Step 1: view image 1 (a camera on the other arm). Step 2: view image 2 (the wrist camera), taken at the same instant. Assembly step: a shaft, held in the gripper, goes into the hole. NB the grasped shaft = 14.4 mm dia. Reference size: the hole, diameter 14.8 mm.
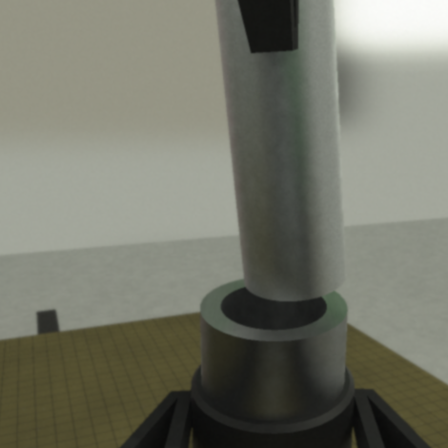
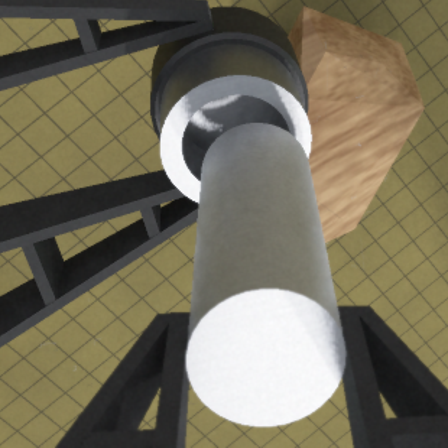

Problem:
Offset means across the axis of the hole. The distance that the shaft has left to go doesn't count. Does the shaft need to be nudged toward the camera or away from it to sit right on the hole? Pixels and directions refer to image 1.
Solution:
Toward it
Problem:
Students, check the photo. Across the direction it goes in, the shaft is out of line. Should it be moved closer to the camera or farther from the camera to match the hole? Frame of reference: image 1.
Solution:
Closer
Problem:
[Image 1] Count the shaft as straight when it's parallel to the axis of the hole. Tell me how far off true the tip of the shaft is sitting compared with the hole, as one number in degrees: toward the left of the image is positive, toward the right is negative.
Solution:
-5°
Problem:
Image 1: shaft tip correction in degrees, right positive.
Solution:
-5
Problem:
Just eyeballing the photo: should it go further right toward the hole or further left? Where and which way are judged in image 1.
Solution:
It should go further left.
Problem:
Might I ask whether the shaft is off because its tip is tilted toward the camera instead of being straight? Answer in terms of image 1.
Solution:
No
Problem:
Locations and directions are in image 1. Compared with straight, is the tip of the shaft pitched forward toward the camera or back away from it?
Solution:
The tip is pitched back away from the camera.
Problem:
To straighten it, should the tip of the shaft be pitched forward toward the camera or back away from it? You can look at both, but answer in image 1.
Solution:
The tip should be pitched forward toward the camera.
